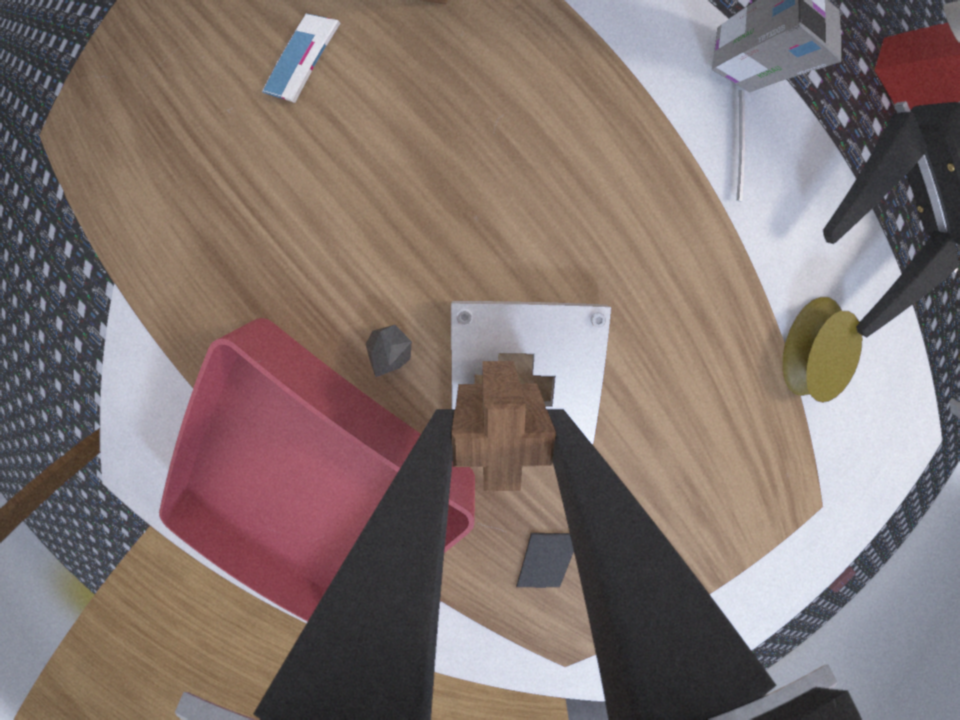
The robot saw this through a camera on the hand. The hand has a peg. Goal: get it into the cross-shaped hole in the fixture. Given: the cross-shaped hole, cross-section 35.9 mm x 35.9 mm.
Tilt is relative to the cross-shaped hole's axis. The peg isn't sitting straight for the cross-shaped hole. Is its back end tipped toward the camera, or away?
Toward
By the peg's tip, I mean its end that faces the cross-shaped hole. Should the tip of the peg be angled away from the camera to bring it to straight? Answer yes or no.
no
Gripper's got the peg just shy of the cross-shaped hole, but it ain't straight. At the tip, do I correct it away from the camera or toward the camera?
Toward
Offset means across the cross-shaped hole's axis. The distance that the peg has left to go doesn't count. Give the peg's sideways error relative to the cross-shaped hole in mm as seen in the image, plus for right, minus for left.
-7.9 mm
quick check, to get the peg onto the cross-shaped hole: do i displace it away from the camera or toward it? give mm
away from the camera, 1.9 mm
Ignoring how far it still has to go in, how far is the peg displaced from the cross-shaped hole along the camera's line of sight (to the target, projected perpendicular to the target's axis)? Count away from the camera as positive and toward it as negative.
-1.9 mm
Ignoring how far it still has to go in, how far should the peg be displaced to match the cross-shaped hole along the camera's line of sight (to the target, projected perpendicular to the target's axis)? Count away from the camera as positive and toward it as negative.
+1.9 mm
